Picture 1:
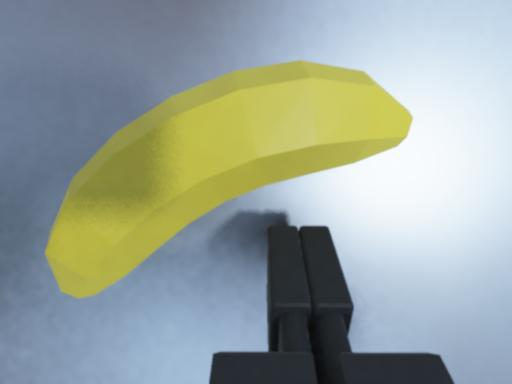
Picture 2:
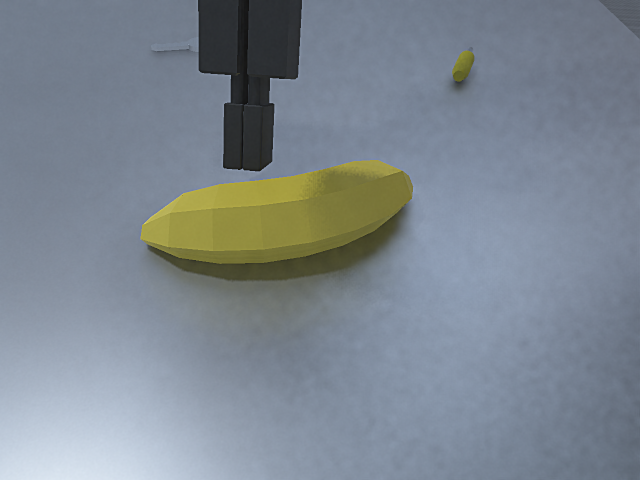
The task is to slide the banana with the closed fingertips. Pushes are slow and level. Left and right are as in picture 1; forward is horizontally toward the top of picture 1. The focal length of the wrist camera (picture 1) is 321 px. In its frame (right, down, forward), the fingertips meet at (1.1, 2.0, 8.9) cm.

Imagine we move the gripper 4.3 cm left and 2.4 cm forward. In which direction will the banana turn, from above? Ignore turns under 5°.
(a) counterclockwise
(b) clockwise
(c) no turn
b
